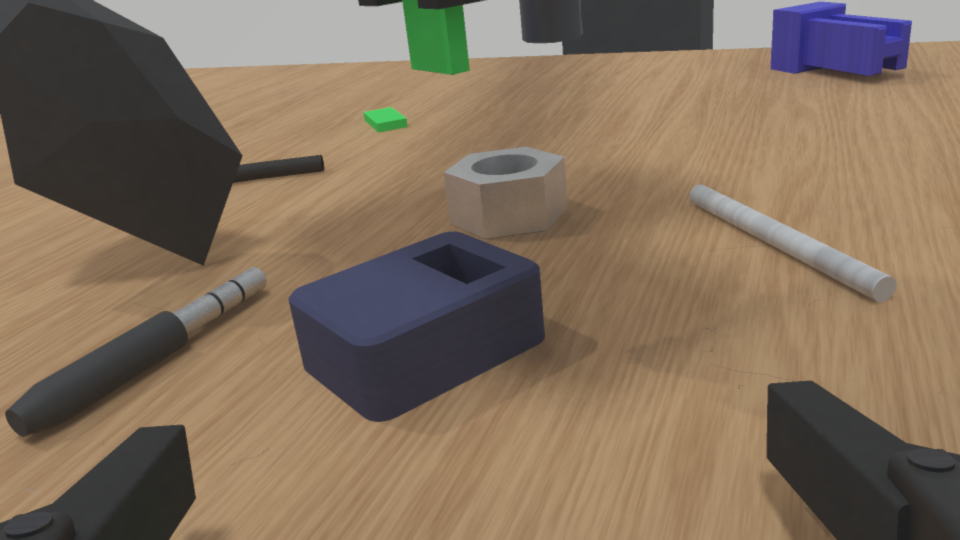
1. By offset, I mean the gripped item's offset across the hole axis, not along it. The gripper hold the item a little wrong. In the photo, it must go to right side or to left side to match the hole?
Left side

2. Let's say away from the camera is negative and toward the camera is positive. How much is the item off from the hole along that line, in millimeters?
-1.8 mm

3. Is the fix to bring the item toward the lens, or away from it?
Toward the lens, 1.8 mm.

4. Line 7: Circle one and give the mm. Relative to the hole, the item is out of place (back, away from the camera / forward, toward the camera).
Back, away from the camera, 1.8 mm
